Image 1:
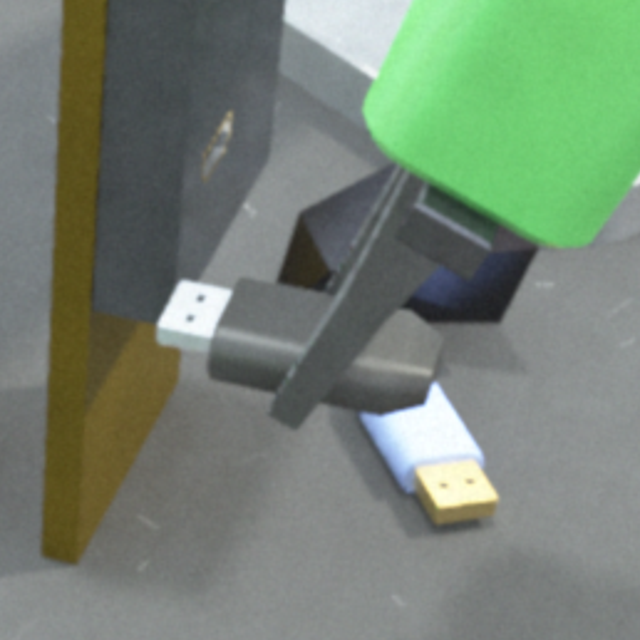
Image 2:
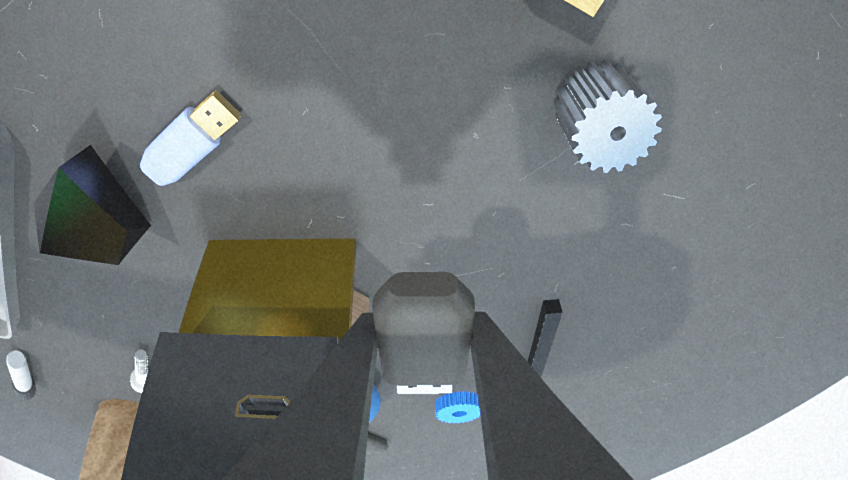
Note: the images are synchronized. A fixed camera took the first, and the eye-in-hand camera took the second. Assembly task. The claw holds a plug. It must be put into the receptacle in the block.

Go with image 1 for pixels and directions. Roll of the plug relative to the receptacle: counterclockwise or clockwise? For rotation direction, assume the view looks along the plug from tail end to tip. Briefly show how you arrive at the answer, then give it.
Across its tip, its midline runs from (166, 327) to (169, 302)
Matched to the receptacle, that would run from (166, 326) to (168, 303)
So it's rolled about 2° clockwise
=> clockwise

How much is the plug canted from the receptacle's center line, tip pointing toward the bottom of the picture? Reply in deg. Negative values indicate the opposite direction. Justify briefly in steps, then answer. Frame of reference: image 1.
Tip at (167, 315)
30 mm back along its center line: (356, 355)
If it were straight, that would be at (355, 357)
The difference has a component of 2.3 px toward the top of the picture
At about 6.61 px/mm, that's 2.3 / 6.61 = 0.3 mm
Its tail end leans asin(0.3 / 30) = 1° that way, so its tip points toward the bottom of the picture
=> 1

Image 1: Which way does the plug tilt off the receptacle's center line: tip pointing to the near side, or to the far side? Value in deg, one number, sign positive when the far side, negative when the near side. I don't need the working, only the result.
-2

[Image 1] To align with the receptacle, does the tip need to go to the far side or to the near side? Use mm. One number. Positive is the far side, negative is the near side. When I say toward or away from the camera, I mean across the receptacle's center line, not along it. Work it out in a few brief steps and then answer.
Image 1: tip at (167, 315), receptacle at (216, 149)
Image 2: tip at (424, 386), receptacle at (264, 406)
Let g be the gap along the axis, d the offset away from image 1's camera, and s the offset downward in image 1
s ≈ 27.3 mm
In image 1 it looks -1.9 mm out along the axis: 0.98 g + 0.21 d - 0.01 s = -1.9
In image 2 it looks -16.3 mm out along the axis: 0.49 g + 0.81 d + 0.33 s = -16.3
Solving: g = 5.8 mm, d = -34.7 mm
=> 34.7
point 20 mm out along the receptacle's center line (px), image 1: (332, 173)
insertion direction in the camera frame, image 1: [-0.93, -0.25, 0.25]
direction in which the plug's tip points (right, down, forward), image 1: [-0.95, -0.23, 0.22]
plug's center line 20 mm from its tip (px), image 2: (424, 345)
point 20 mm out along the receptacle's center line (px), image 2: (244, 371)
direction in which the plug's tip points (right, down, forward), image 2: [0.00, 0.71, 0.70]
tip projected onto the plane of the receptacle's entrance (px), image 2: (423, 396)
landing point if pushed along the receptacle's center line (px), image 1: (131, 306)

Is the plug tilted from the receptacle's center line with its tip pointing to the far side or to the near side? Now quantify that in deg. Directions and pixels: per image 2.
1° to the near side

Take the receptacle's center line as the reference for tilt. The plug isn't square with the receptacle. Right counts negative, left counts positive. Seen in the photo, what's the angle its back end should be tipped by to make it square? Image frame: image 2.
-2°

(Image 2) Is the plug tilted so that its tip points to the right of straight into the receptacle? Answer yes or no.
yes
